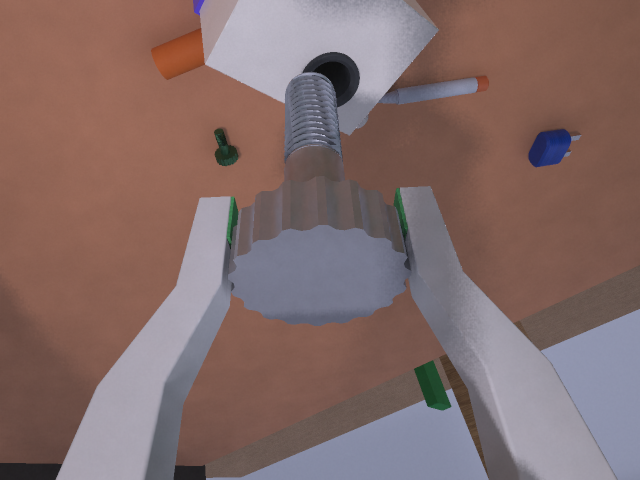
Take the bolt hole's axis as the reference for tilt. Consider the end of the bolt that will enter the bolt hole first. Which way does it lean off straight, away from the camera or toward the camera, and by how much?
Away from the camera, 3.7°
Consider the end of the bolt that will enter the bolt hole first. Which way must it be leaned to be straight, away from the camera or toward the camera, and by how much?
Toward the camera, 3.7°
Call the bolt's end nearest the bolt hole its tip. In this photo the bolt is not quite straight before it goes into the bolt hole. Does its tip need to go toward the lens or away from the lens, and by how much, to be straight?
Toward the lens, 3.7°
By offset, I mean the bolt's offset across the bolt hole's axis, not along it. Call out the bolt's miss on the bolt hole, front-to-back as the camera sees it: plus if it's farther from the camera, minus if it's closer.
-23.3 mm
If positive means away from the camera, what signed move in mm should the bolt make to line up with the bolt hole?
+23.3 mm
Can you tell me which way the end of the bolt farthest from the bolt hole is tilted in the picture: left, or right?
Left
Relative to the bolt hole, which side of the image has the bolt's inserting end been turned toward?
Right
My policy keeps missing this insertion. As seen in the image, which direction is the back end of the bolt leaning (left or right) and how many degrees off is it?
Left, 9.2 degrees
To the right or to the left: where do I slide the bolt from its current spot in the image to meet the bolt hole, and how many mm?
To the right, 9.7 mm
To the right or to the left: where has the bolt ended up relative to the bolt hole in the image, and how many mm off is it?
To the left, 9.7 mm
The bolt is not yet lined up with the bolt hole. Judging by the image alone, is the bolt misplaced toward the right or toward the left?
Toward the left
